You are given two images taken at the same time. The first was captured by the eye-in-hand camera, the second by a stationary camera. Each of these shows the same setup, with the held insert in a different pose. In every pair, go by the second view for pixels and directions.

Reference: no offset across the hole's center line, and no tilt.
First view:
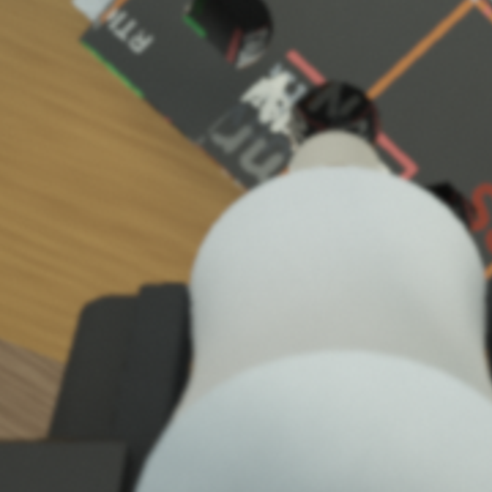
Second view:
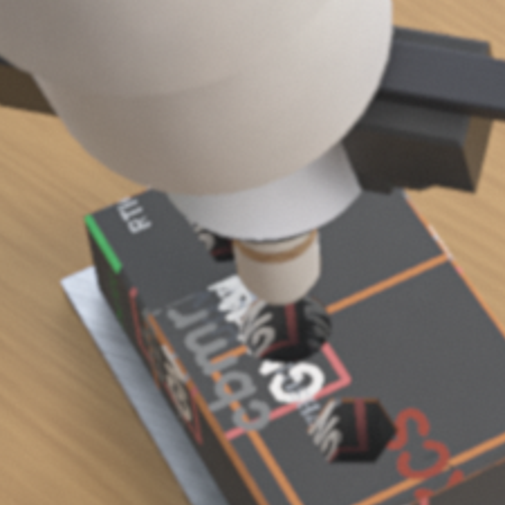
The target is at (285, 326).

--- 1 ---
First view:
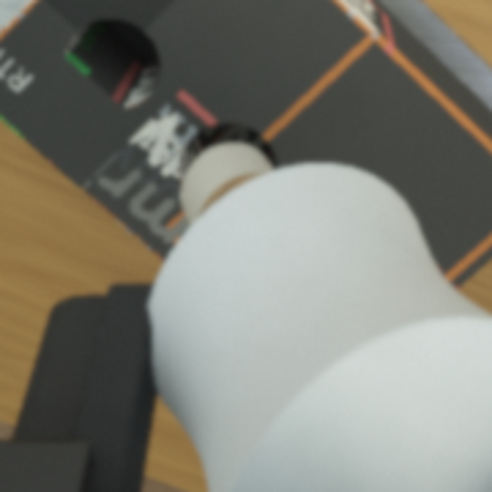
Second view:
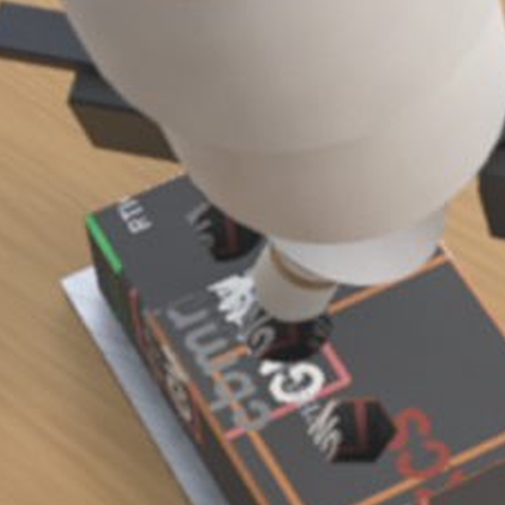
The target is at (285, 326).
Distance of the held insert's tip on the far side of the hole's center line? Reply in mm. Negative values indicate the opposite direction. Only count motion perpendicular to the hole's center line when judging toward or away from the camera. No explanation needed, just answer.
2
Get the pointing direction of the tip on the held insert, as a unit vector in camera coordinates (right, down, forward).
[-0.32, 0.55, 0.77]

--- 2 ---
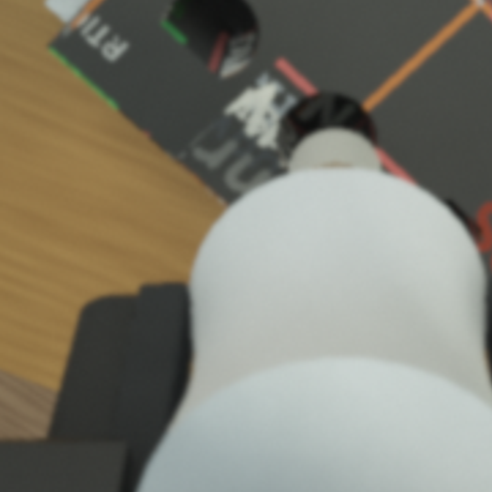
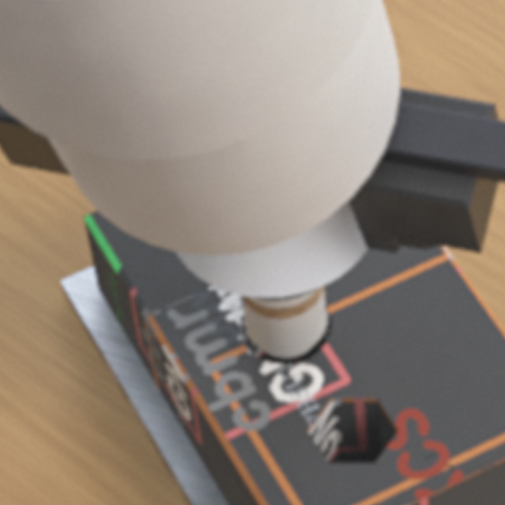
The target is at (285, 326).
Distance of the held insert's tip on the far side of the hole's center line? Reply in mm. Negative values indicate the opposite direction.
-3
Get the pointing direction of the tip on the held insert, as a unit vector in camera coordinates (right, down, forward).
[0.05, 0.65, 0.76]

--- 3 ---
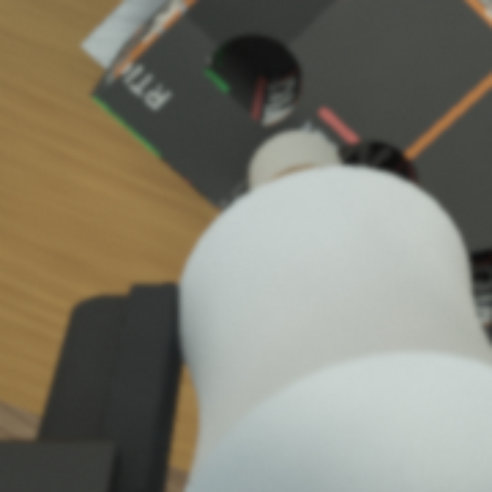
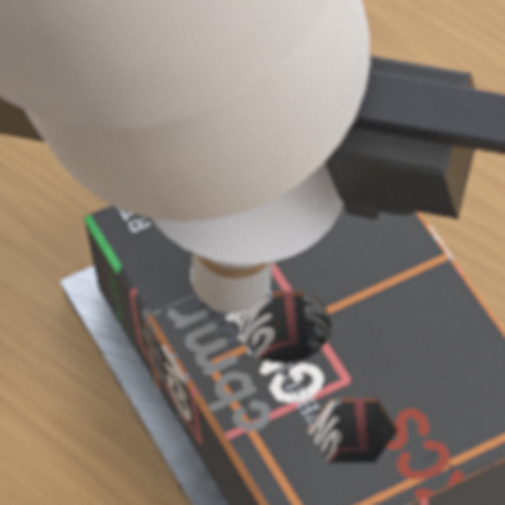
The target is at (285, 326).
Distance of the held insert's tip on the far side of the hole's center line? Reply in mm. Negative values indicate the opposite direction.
11
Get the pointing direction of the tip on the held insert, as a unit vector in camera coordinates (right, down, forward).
[-0.10, 0.61, 0.79]

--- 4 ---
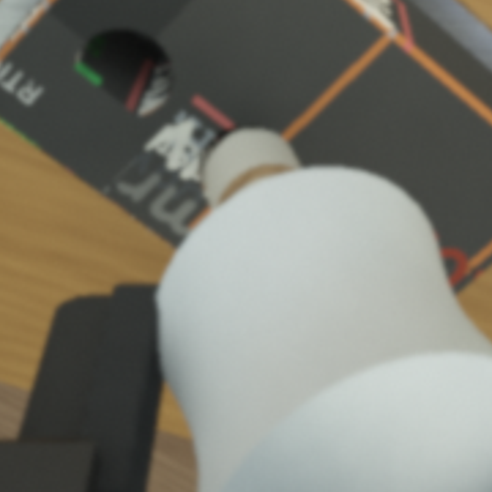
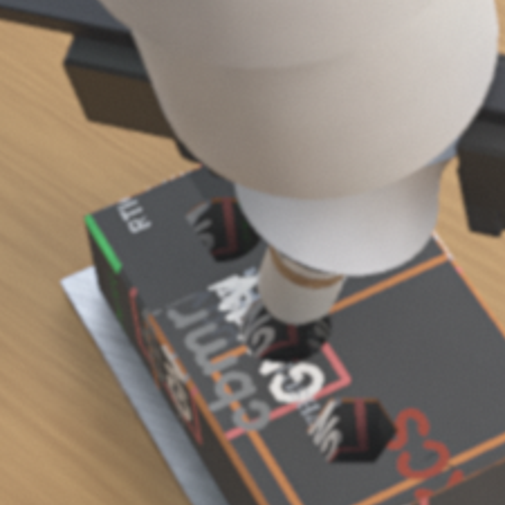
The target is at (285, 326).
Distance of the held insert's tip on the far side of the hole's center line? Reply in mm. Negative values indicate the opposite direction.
4
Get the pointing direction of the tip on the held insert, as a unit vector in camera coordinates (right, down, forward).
[-0.24, 0.60, 0.76]
